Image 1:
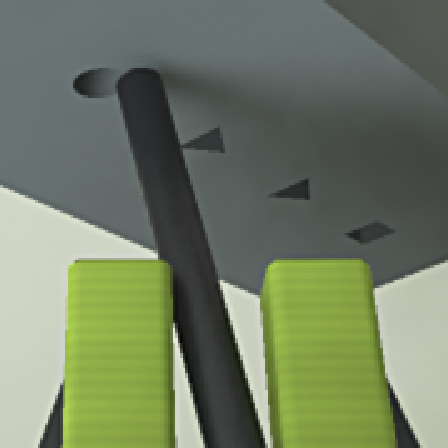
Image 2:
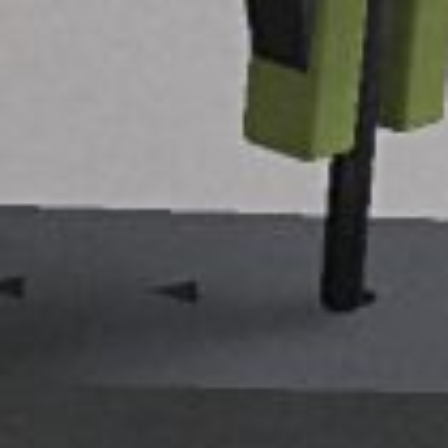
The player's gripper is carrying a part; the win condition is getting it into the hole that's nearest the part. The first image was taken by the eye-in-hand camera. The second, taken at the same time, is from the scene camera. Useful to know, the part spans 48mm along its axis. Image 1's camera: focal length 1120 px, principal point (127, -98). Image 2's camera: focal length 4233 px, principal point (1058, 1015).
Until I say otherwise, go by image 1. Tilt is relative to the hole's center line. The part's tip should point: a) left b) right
b
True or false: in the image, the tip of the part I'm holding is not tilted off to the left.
False
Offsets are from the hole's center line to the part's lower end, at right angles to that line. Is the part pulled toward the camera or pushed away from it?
pulled
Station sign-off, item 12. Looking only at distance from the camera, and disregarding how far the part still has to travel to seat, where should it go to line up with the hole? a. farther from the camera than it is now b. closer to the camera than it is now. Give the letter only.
a
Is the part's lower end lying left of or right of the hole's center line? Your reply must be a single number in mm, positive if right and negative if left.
4.0
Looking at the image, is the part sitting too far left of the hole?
No
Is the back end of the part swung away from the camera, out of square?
No
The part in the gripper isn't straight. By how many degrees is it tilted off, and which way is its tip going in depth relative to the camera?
7°, tip away from the camera
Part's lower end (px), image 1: (136, 77)
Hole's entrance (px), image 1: (100, 83)
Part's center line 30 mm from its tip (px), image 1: (207, 343)
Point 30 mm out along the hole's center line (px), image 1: (128, 370)
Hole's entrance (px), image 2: (351, 296)
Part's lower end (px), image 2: (340, 306)
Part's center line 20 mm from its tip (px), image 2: (352, 156)
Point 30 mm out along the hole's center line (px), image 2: (359, 50)
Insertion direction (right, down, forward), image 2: [-0.12, 0.83, 0.55]
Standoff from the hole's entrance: 0.4 mm
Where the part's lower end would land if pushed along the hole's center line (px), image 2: (339, 309)
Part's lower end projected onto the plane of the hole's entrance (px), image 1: (136, 73)
